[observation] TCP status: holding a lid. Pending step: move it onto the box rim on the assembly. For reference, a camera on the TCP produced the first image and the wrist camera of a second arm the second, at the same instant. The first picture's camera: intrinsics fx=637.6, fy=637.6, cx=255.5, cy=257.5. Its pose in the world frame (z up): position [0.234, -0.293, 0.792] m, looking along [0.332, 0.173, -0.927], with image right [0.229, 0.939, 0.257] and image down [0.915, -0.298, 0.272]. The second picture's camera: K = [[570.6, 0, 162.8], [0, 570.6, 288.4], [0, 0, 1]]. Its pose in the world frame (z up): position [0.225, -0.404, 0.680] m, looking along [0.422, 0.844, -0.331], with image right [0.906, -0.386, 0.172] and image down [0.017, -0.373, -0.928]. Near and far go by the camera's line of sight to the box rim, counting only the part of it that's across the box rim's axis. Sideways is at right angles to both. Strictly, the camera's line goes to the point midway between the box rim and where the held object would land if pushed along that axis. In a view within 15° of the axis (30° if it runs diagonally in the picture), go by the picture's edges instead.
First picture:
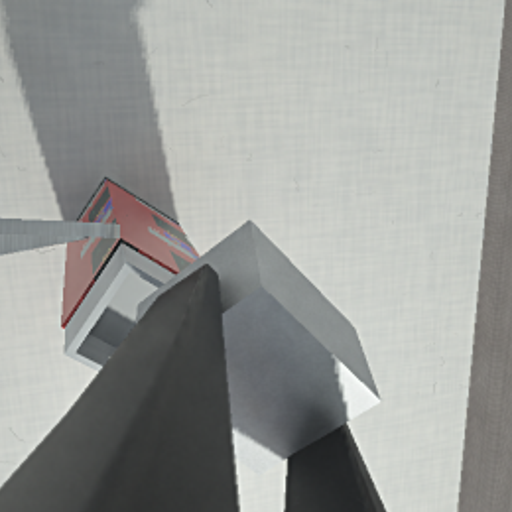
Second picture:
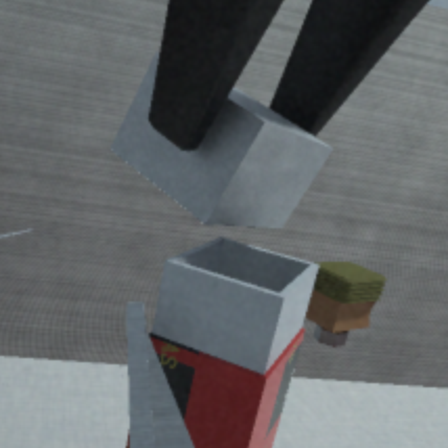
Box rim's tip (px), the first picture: [155, 341]
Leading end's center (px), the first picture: [249, 315]
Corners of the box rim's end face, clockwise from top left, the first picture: [126, 261], [241, 329], [182, 414], [63, 354]
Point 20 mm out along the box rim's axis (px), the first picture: [166, 377]
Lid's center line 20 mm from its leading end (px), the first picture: [258, 374]
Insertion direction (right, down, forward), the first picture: [-0.26, -0.27, 0.93]
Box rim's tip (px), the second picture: [247, 262]
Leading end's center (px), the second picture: [200, 191]
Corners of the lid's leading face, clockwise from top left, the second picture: [109, 149], [198, 167], [281, 228], [204, 225]
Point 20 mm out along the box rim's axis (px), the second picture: [267, 178]
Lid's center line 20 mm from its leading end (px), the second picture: [240, 121]
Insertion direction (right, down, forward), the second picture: [-0.17, 0.93, 0.33]
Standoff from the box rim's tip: 11.4 mm
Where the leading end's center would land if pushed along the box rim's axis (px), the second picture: [192, 233]
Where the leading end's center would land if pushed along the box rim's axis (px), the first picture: [238, 299]

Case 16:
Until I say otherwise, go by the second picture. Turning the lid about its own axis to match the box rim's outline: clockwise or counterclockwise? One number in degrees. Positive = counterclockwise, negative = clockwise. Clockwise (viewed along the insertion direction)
12

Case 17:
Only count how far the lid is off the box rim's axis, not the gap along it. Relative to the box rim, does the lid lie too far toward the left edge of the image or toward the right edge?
It lies too far toward the left edge.

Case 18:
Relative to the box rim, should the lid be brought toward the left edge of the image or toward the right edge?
It should be brought toward the right edge.

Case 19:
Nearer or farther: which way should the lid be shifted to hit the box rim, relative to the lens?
Nearer

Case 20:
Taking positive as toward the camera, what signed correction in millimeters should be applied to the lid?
+17.4 mm

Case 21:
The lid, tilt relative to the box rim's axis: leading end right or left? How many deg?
Left, 18°

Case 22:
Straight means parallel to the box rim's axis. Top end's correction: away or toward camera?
away

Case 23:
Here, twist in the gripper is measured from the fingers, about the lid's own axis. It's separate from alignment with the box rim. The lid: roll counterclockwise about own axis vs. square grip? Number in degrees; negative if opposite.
2

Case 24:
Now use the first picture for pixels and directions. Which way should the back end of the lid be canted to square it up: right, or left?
It should be canted right.

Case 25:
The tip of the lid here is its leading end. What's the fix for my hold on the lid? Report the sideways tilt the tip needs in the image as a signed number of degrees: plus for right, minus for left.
-14°

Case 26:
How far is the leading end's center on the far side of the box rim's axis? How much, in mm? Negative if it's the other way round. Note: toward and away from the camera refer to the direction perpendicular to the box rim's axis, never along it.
-0.5
